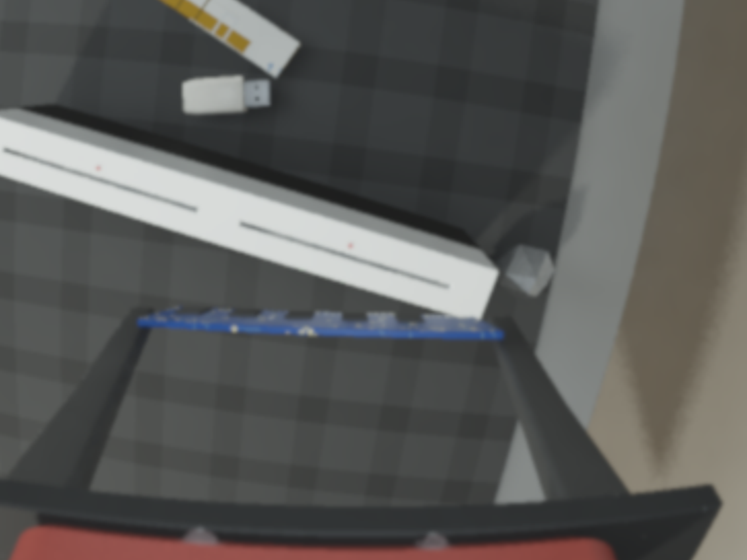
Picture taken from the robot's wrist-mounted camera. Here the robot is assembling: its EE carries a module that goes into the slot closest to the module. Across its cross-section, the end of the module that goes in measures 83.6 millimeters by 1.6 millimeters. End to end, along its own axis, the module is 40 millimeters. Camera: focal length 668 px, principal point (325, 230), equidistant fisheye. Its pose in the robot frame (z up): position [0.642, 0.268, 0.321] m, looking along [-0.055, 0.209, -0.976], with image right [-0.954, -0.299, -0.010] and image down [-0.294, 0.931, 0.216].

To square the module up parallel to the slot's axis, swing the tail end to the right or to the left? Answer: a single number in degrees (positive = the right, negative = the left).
+2
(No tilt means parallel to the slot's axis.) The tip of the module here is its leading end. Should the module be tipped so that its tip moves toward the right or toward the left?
Its tip should move toward the left.
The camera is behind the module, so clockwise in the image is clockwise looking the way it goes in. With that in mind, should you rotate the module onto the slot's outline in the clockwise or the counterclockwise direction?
Rotate it in the clockwise direction.
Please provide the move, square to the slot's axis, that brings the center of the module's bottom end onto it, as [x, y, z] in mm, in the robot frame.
[-7.2, -2.2, 0.0]
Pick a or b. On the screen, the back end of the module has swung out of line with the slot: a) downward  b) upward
b
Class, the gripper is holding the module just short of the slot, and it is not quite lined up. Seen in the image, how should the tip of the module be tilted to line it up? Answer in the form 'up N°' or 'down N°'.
up 14°
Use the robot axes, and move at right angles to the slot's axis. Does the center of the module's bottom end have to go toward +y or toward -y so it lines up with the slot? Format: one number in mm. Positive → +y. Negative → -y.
-2.2
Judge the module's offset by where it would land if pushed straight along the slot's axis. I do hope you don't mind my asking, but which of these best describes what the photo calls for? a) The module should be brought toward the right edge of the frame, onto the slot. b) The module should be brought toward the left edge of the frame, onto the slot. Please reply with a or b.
a
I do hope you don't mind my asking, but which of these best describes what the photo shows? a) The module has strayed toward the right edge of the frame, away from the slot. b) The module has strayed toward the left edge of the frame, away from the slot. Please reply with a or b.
b
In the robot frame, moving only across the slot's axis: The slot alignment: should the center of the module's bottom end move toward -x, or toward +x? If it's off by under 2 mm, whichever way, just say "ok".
-x
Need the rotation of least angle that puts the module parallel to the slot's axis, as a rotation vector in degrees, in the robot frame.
[-13, -6, 0]
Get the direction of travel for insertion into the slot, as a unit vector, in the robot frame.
[0.00, 0.00, -1.00]
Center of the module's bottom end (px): (325, 315)
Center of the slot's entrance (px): (346, 256)
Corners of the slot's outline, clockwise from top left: (244, 221), (447, 284), (446, 288), (243, 227)
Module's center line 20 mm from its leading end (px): (322, 322)
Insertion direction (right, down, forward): [0.01, -0.22, 0.98]
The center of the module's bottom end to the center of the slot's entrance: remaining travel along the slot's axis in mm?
Unclear when looking along the axis: roughly 50 to 76 mm. A look from the side would help.
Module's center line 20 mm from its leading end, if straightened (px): (324, 341)
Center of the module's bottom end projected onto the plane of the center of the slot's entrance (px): (327, 256)
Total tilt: 15°
